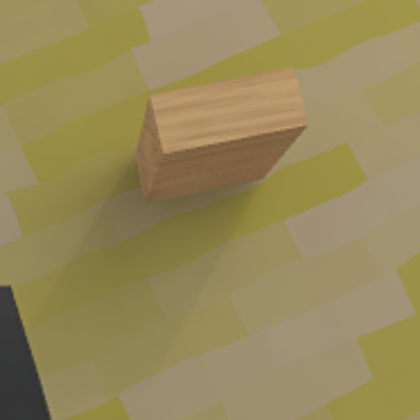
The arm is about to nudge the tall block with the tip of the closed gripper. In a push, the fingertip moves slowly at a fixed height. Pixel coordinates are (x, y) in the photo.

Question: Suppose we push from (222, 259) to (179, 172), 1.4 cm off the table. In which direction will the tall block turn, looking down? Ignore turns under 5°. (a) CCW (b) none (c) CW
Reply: c
